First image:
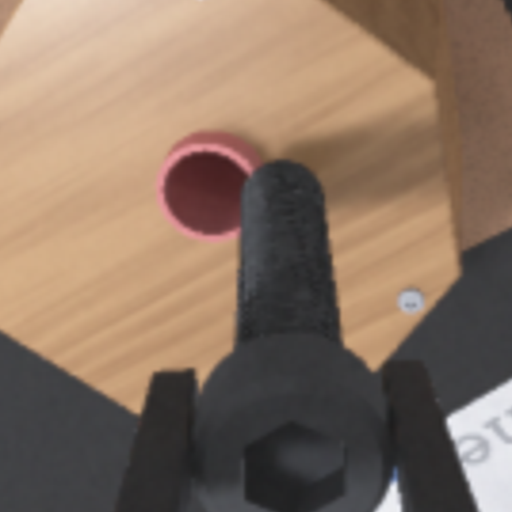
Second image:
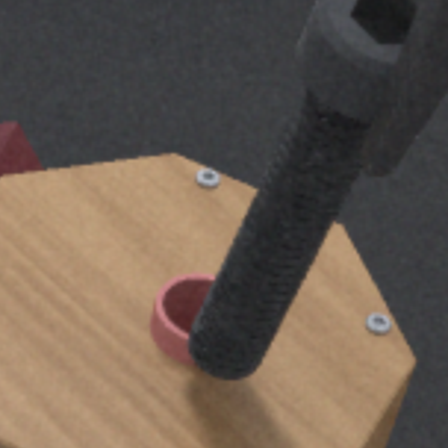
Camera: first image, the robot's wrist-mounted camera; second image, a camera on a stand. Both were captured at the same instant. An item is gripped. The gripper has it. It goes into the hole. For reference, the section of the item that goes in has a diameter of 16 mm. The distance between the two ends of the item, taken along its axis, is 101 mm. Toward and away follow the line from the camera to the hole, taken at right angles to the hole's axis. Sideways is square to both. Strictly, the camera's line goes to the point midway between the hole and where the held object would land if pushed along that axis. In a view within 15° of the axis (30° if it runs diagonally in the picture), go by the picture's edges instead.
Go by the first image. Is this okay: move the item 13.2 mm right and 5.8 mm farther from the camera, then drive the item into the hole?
Not yet. That move goes the wrong way. Tilt the item's tail end 6 degrees left and 6 degrees farther from the camera, pivoting on its tip. Move the item 13.2 mm left and 5.8 mm farther from the camera. Then push it straight in.
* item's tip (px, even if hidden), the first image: (282, 197)
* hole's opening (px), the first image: (208, 193)
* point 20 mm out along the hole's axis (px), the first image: (189, 237)
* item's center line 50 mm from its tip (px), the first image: (287, 303)
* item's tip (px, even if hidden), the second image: (223, 350)
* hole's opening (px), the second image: (204, 308)
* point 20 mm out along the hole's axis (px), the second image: (222, 240)
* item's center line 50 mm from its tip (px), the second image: (298, 199)
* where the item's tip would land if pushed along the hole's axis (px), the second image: (221, 358)
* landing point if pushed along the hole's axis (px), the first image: (284, 192)
